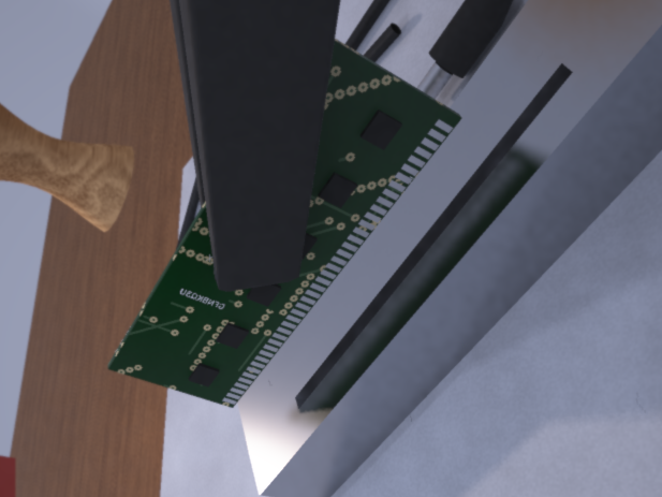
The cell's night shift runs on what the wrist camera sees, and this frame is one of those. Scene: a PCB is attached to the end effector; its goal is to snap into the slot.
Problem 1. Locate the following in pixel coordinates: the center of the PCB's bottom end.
(329, 284)
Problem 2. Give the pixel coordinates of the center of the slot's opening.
(409, 263)
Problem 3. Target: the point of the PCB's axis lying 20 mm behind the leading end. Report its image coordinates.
(251, 251)
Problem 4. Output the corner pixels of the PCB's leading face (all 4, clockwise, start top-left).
(452, 123), (455, 127), (237, 403), (236, 398)
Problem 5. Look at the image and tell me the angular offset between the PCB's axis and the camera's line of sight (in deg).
61
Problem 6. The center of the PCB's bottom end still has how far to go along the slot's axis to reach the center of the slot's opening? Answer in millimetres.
8 mm
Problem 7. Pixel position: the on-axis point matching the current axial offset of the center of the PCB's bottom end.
(380, 252)
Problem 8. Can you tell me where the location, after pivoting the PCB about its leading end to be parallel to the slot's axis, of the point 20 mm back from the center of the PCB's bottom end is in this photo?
(252, 256)
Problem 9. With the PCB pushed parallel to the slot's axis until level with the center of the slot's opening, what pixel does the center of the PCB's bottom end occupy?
(356, 294)
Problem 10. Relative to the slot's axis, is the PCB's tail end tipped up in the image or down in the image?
up
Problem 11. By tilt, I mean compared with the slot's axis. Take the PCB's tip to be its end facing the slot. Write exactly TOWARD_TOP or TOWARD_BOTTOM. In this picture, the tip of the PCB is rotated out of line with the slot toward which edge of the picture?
TOWARD_BOTTOM
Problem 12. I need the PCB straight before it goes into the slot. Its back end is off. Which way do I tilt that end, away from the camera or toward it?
Toward the camera.
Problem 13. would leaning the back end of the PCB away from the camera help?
no
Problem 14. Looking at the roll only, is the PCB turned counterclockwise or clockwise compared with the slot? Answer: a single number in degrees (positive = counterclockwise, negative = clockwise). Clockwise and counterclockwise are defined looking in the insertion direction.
-2
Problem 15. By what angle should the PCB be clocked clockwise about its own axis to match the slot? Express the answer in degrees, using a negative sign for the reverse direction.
-2
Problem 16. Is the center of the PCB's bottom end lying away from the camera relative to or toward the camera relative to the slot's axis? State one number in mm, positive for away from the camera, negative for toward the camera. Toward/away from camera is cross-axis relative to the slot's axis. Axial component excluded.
14
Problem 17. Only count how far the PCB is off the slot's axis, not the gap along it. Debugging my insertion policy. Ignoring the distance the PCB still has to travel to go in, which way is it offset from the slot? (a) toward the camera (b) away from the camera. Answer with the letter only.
b
